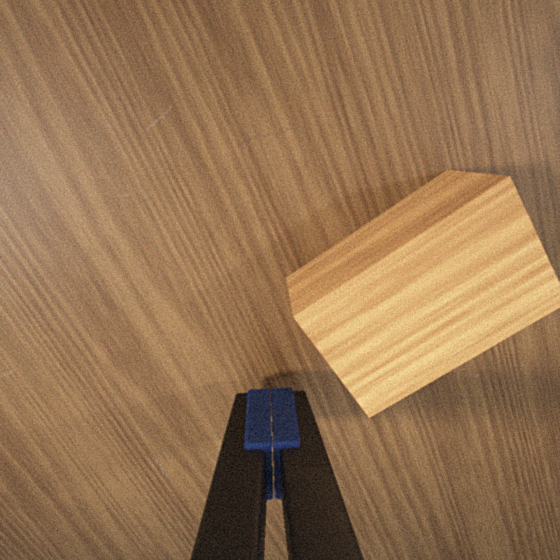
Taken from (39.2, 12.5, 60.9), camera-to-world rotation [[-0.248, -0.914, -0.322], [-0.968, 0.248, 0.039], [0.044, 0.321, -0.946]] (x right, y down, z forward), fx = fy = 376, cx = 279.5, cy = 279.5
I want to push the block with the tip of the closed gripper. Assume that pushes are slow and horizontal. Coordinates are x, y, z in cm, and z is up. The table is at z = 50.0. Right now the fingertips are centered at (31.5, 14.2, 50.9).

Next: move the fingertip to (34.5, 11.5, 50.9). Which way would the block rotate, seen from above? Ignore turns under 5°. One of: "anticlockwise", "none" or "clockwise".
clockwise

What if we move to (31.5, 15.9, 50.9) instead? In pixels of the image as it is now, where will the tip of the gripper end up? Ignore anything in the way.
(220, 425)

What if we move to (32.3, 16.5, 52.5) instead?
(187, 448)
